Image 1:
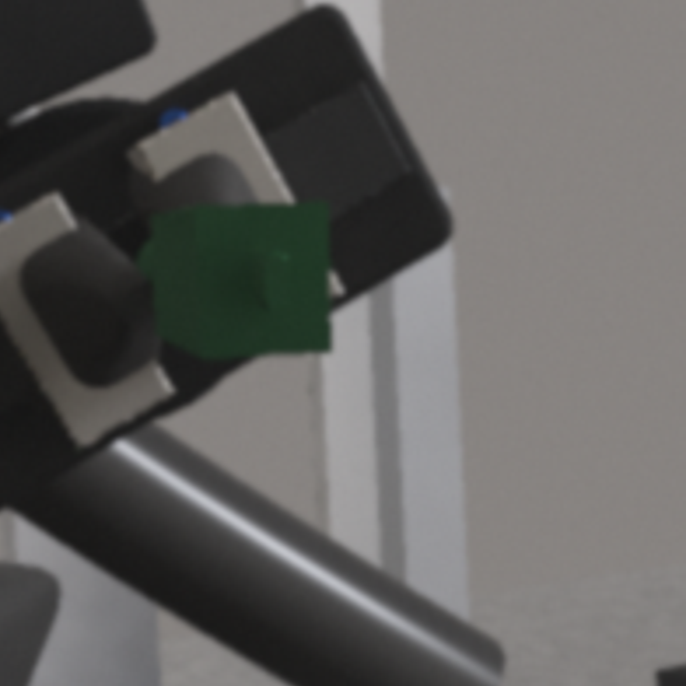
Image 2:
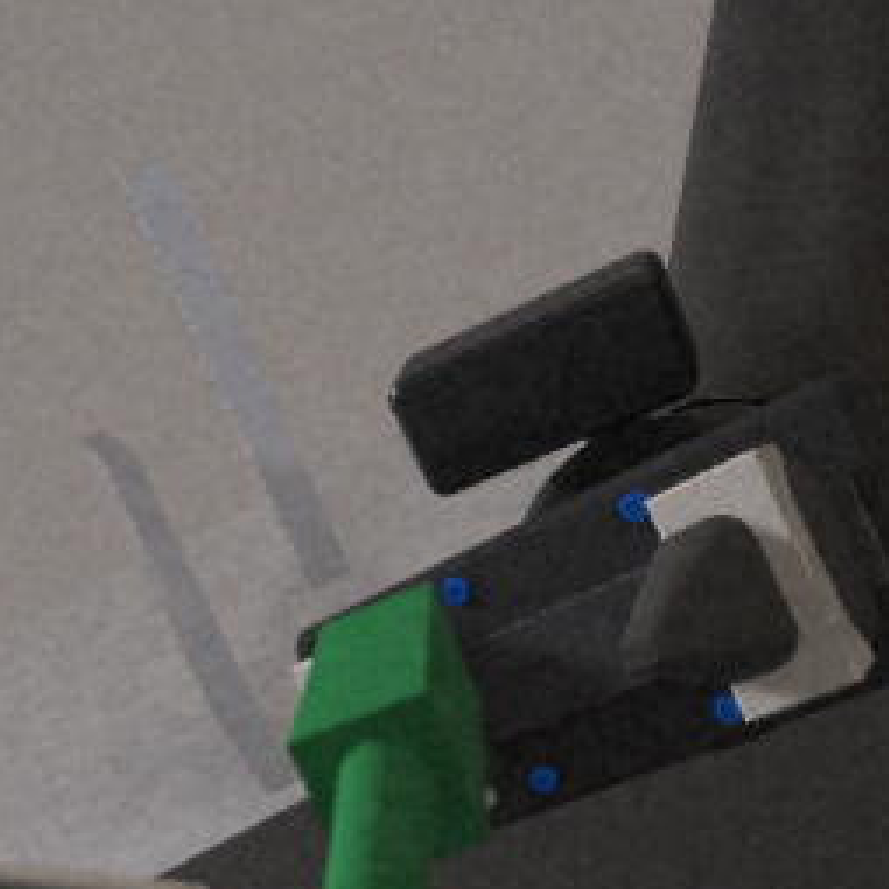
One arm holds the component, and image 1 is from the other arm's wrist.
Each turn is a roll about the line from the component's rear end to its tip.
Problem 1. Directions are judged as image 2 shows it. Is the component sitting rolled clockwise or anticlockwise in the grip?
Anticlockwise
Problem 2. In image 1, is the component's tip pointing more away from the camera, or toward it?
Toward
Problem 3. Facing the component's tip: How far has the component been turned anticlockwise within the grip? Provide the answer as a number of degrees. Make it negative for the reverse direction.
-28
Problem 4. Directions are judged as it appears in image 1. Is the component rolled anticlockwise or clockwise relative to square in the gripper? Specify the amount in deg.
Clockwise, 28°
